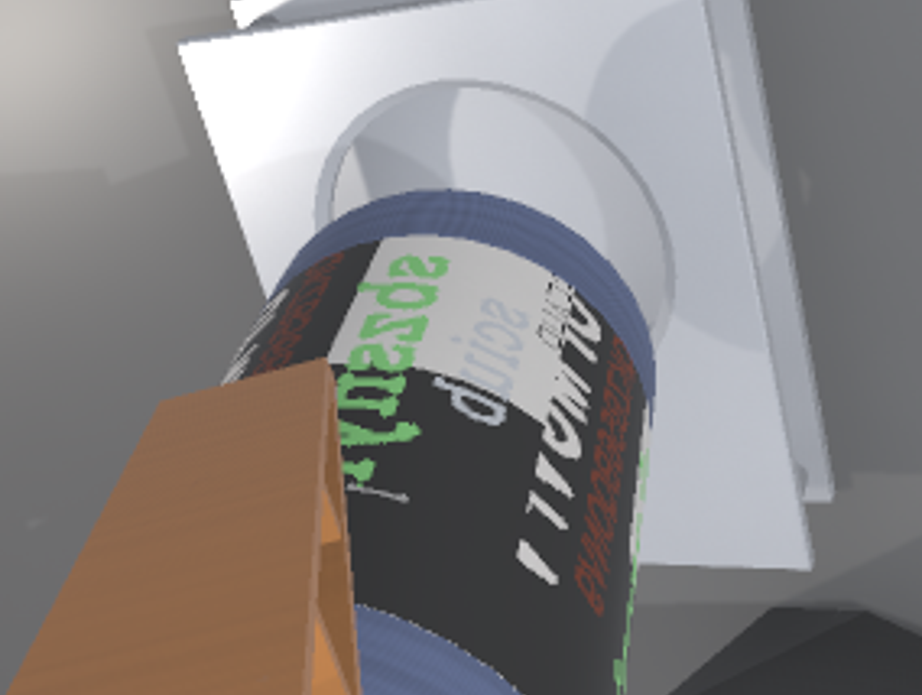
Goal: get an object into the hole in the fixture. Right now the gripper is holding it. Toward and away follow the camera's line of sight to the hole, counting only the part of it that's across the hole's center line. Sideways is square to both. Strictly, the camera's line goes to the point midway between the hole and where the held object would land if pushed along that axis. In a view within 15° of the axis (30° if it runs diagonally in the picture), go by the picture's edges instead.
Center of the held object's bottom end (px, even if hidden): (457,365)
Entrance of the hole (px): (487,257)
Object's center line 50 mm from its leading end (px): (386,583)
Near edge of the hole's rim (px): (574,128)
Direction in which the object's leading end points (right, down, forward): [0.22, -0.49, 0.84]
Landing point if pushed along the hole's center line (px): (530,255)
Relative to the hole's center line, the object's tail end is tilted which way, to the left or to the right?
Right
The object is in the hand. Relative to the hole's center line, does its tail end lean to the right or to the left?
Right
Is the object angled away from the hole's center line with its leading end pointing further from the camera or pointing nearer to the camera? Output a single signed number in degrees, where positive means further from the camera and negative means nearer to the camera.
+10
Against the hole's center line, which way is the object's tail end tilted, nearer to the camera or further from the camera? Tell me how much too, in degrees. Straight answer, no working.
Nearer, 10°
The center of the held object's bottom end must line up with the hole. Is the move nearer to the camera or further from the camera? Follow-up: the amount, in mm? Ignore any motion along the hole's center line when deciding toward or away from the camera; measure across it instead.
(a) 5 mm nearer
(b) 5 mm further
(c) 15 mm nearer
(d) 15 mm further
b
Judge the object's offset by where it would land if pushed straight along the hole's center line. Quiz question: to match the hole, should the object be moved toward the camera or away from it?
Away from it
